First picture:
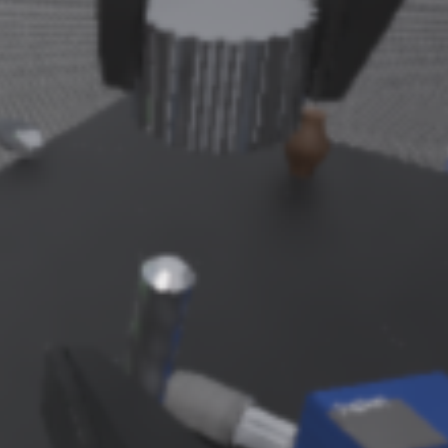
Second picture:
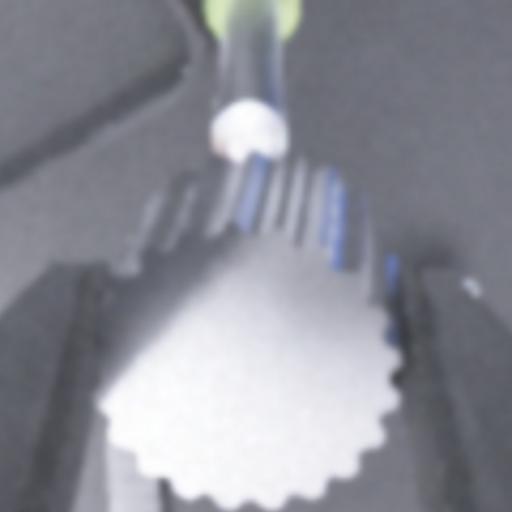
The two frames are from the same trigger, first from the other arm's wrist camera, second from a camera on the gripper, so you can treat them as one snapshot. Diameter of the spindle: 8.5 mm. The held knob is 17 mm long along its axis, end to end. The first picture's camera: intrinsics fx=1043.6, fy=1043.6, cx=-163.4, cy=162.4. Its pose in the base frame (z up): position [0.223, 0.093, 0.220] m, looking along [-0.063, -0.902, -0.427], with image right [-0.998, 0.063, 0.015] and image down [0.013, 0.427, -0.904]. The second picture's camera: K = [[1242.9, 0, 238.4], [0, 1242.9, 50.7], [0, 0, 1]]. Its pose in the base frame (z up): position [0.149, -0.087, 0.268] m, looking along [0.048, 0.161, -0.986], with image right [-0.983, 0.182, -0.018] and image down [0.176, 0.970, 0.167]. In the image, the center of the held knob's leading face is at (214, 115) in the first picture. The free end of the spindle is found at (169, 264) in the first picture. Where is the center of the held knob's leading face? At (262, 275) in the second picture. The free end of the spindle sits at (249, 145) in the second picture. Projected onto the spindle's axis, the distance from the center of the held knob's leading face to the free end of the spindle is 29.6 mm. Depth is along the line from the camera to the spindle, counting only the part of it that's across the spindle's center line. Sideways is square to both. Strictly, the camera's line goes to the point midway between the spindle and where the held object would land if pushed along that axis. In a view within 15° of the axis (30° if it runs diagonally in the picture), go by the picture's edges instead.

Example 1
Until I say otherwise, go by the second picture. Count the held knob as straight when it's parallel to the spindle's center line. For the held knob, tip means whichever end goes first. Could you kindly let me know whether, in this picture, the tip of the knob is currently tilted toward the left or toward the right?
The tip is tilted toward the right.
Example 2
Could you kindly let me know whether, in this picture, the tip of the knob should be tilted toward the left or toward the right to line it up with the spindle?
The tip should be tilted toward the left.
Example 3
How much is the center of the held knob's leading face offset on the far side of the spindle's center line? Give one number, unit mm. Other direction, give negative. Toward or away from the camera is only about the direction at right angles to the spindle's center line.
0.4
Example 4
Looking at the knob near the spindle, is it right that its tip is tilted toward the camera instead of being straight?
No
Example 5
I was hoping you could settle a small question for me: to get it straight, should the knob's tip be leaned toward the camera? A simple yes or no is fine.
Yes
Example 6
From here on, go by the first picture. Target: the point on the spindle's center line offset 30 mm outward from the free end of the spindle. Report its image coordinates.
(204, 110)
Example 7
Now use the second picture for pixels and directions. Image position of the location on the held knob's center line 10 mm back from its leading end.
(250, 326)
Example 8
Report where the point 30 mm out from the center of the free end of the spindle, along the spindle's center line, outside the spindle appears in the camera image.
(246, 273)
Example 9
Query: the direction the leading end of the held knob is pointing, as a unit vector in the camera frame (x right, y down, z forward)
[0.11, -0.25, 0.96]
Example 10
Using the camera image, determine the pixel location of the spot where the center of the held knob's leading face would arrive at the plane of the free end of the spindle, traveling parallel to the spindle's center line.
(262, 148)
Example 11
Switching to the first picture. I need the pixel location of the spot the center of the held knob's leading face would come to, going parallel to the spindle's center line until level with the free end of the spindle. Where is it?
(179, 266)
